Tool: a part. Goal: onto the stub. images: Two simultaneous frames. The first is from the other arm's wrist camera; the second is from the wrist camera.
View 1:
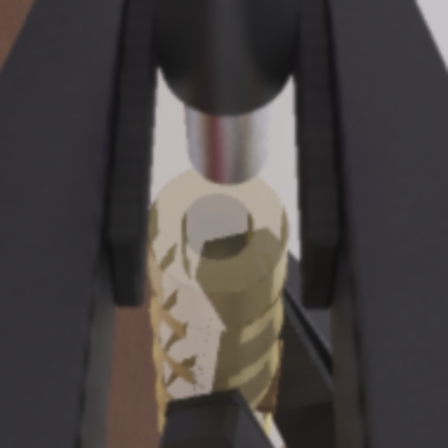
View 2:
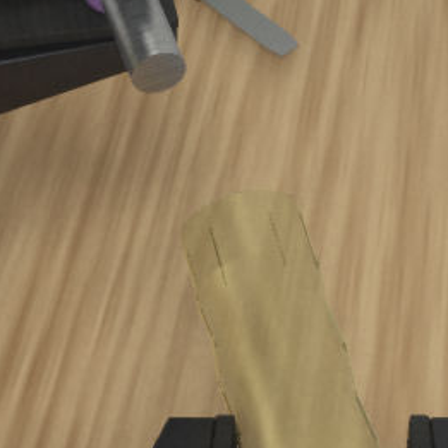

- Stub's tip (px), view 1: (228, 147)
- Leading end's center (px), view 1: (217, 226)
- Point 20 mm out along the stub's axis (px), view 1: (230, 226)
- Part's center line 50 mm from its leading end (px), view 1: (215, 388)
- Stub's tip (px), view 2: (159, 73)
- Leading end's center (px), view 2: (240, 223)
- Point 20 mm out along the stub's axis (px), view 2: (203, 181)
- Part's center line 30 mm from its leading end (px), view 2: (299, 419)
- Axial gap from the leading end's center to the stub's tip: 27.1 mm
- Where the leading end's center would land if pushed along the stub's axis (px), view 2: (178, 76)
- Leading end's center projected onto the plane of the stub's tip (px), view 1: (213, 120)

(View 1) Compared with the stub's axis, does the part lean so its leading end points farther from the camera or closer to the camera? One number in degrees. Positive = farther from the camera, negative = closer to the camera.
5

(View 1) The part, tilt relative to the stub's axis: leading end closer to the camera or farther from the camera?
Farther

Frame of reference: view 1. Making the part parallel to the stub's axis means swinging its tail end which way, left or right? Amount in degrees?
Right, 1 degree

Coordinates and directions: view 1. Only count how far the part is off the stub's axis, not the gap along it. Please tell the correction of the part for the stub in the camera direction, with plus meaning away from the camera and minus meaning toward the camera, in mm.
-3.1 mm

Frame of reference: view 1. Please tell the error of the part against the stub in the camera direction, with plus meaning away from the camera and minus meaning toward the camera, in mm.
+3.1 mm

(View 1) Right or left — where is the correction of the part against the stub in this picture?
Right

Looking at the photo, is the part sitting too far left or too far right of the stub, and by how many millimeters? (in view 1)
Too far left, 1.5 mm

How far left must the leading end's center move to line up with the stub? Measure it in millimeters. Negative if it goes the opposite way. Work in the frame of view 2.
2.6

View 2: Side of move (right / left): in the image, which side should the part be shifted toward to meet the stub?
Left
